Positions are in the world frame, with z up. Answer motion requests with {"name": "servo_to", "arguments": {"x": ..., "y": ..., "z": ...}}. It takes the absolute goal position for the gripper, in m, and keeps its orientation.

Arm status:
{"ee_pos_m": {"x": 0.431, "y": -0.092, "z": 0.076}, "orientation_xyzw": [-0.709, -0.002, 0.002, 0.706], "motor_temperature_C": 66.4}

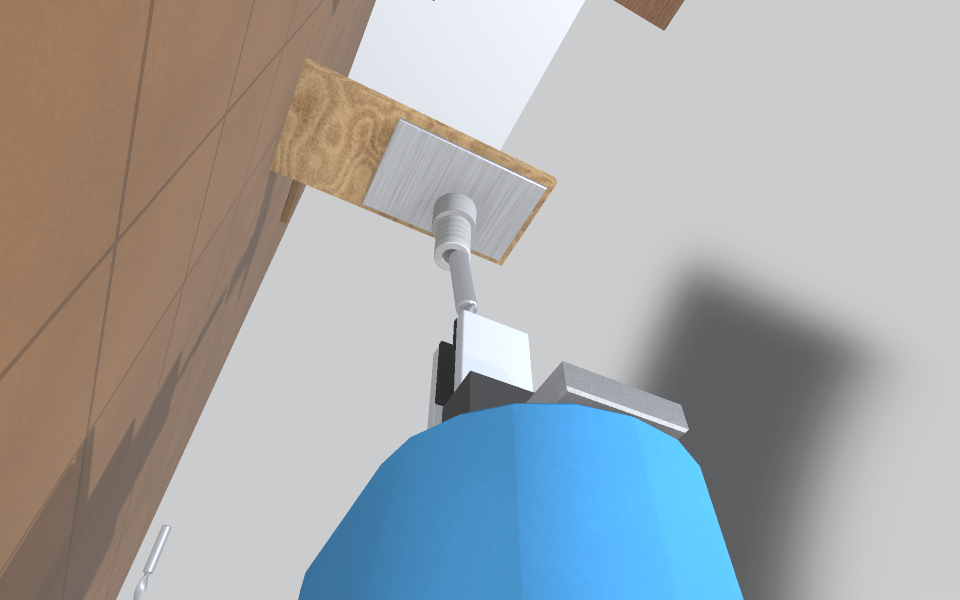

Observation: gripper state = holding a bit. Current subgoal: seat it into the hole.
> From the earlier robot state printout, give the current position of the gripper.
{"x": 0.431, "y": -0.092, "z": 0.076}
